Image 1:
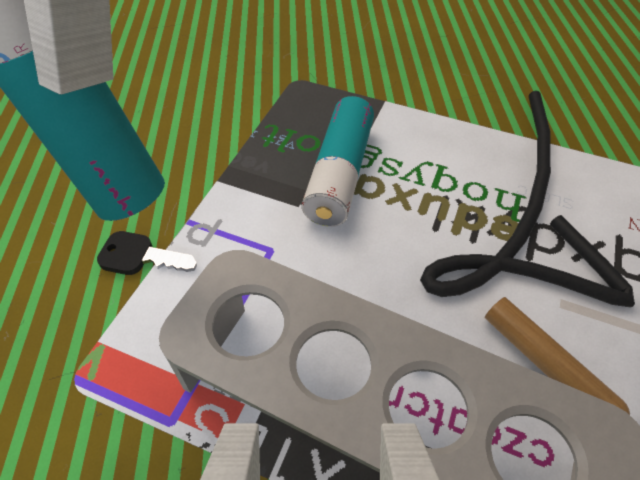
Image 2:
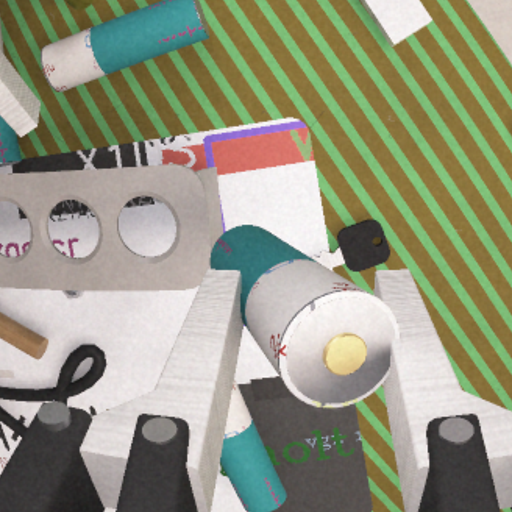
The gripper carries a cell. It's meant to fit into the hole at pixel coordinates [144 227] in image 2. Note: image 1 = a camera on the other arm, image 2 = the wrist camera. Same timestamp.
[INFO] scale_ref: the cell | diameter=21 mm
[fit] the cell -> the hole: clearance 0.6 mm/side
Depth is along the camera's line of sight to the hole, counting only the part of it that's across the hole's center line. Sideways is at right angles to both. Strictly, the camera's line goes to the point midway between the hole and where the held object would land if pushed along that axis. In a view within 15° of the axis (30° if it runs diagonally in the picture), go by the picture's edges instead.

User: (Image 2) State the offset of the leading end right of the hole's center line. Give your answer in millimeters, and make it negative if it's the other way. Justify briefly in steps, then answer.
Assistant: Leading end at (246,260), hole at (144,227)
Gap along the axis ≈ 30.6 mm
Pushed straight in, it lands at (257,240)
Its miss has a component of 112.7 px right
Scale that way ≈ 2.84 px/mm
Offset = 112.7 / 2.84 = 39.7 mm
Answer: 39.7
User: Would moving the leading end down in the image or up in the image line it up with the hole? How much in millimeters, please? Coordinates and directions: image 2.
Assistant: up, 2.8 mm
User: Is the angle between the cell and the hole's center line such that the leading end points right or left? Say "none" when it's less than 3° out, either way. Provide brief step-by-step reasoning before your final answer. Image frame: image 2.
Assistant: Leading end at (246,260)
50 mm back along its center line: (303,315)
If it were straight, that would be at (216,319)
The difference has a component of 85.3 px right
At about 5.23 px/mm, that's 85.3 / 5.23 = 16.3 mm
Its tail end leans asin(16.3 / 50) = 19° that way, so its leading end points left
Answer: left
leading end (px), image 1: (131,196)
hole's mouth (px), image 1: (247,320)
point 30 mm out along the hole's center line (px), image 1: (236,265)
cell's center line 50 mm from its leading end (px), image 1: (14,24)
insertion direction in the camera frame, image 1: [-0.01, 0.61, 0.80]
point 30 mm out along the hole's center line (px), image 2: (114,243)
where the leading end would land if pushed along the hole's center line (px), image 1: (157,258)
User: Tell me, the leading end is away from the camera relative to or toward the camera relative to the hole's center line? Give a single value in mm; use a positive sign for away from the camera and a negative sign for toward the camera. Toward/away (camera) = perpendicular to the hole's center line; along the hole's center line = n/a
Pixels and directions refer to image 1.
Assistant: 34.0
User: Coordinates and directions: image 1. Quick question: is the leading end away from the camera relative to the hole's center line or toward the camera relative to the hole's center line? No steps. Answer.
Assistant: away
